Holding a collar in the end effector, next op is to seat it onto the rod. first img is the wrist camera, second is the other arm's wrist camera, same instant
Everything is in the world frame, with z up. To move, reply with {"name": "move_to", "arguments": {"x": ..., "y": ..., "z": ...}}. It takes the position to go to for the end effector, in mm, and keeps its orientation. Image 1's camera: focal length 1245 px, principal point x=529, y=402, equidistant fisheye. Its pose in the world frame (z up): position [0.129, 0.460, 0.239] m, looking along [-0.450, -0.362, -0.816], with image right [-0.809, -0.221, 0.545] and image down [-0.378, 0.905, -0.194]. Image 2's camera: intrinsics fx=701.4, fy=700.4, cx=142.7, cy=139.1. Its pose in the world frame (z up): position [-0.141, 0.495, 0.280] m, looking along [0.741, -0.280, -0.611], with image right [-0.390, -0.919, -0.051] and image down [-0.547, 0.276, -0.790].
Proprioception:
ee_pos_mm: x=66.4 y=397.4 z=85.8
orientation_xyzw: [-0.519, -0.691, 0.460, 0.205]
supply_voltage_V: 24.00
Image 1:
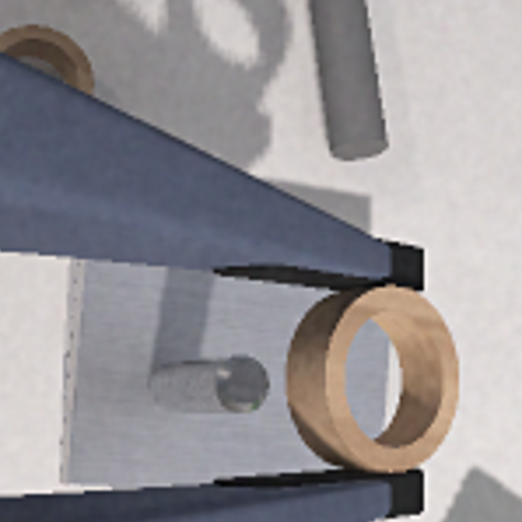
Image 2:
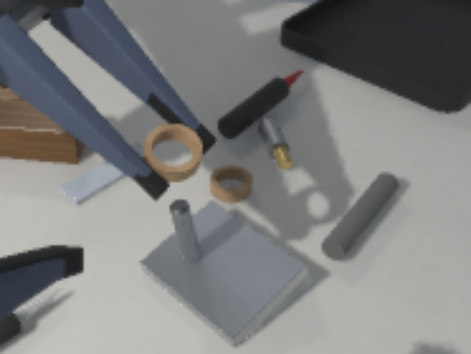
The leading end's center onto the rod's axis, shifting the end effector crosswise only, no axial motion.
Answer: {"name": "move_to", "arguments": {"x": 69.5, "y": 398.9, "z": 85.7}}
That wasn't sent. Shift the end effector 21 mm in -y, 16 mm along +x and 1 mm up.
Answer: {"name": "move_to", "arguments": {"x": 82.4, "y": 376.4, "z": 86.8}}
